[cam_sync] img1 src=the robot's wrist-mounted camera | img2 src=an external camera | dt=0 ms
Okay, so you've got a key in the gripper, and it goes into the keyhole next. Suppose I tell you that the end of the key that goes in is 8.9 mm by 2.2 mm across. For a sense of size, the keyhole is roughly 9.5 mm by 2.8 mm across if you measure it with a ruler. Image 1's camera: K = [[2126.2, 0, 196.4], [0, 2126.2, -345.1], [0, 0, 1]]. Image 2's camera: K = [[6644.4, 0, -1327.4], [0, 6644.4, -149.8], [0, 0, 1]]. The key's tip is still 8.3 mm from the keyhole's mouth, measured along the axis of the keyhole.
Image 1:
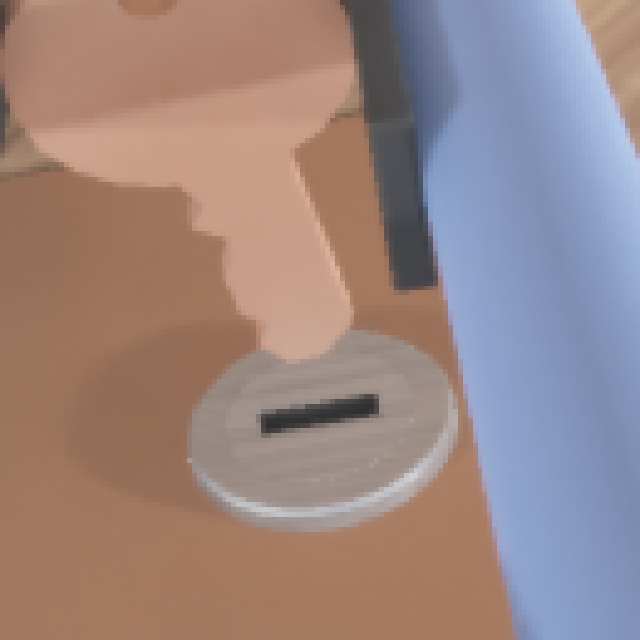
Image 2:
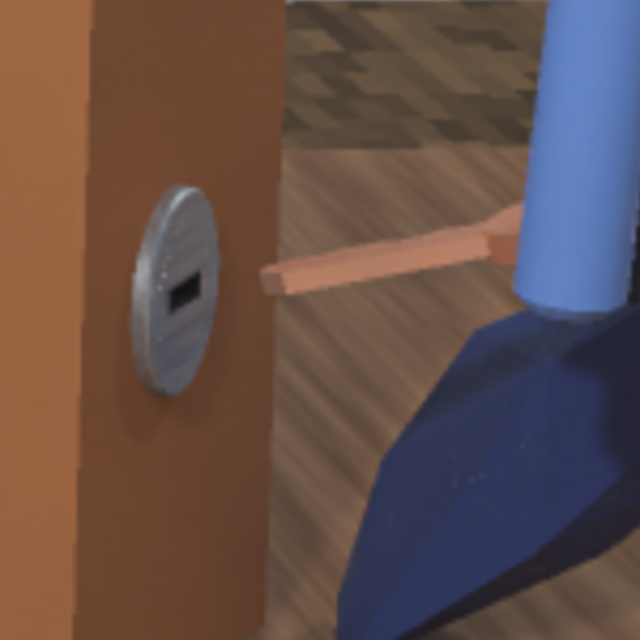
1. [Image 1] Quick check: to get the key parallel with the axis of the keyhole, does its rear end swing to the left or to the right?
Right
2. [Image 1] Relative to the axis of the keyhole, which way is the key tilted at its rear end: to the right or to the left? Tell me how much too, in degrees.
Left, 7°
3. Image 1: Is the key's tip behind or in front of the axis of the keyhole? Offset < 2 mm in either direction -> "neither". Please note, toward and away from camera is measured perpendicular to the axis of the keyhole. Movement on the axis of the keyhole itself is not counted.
In front
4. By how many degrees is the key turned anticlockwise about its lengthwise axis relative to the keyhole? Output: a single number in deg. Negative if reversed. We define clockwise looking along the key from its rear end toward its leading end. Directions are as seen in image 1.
0
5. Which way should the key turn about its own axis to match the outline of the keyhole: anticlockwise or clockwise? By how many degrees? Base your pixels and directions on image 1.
0°
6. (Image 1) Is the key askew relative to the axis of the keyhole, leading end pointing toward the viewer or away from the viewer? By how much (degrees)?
Away, 16°
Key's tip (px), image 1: [304, 347]
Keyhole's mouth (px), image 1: [319, 414]
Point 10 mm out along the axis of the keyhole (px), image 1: [296, 309]
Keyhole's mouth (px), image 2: [184, 293]
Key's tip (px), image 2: [265, 279]
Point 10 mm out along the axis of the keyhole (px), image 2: [281, 305]
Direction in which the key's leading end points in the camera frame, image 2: [-0.86, 0.21, 0.47]
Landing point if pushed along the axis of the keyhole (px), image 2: [184, 269]
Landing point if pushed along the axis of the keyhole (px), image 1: [323, 435]
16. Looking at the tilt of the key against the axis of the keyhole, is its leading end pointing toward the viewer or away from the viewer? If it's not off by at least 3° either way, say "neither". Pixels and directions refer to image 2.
neither
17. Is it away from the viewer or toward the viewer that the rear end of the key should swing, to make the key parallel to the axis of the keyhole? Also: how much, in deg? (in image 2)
Toward, 1°
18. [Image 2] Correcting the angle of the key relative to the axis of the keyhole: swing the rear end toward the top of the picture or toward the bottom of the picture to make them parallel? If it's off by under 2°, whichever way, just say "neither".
Down
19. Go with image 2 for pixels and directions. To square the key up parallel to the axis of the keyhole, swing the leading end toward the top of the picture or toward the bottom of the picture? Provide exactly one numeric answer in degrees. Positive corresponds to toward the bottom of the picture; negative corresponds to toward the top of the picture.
-18
